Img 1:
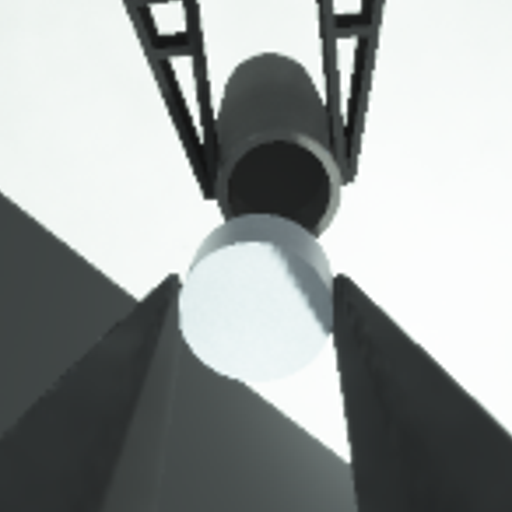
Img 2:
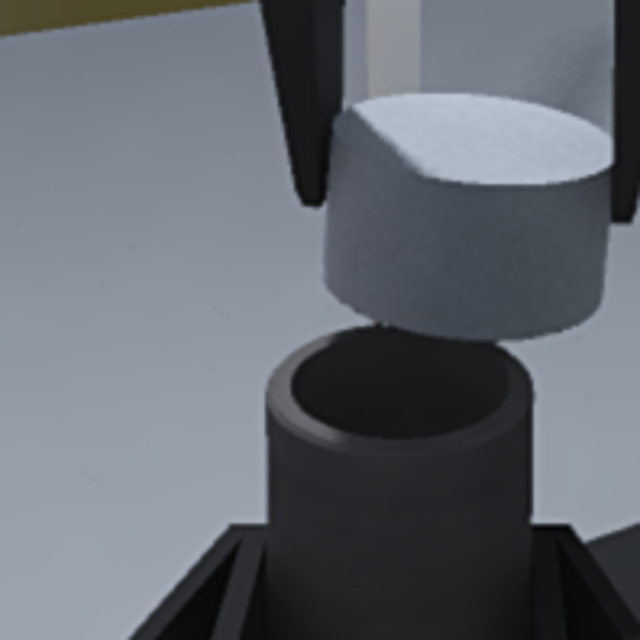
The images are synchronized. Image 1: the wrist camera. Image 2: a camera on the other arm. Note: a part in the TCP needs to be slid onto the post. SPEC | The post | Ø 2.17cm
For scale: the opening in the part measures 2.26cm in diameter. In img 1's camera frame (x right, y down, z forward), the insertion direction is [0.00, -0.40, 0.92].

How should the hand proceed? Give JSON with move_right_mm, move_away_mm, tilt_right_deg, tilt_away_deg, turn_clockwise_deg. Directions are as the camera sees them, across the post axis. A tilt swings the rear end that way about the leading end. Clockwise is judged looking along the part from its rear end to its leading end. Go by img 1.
{"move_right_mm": 3.8, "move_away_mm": -15.6, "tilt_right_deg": 4, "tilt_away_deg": -4, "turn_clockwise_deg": 0}
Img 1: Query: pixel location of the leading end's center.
(261, 281)
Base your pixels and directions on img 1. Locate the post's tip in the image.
(279, 191)
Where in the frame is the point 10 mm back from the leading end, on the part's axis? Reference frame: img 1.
(256, 305)
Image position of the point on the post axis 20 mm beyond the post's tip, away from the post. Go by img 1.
(282, 225)
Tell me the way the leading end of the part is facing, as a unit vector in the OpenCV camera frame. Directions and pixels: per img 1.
[0.07, -0.45, 0.89]
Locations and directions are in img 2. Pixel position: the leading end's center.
(461, 283)
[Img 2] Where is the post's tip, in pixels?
(400, 382)
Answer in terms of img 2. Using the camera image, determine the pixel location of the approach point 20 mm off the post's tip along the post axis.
(401, 145)
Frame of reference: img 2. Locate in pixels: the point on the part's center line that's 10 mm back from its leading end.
(471, 173)
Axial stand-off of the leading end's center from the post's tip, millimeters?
1.4 mm
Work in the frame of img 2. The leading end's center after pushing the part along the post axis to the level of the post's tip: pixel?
(461, 297)
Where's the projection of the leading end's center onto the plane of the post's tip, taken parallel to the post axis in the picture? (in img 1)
(261, 278)
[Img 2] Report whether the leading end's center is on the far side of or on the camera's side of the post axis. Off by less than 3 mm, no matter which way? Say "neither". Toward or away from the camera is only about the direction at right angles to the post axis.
far side
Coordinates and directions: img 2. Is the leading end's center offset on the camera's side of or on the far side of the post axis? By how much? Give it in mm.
far side, 15.2 mm
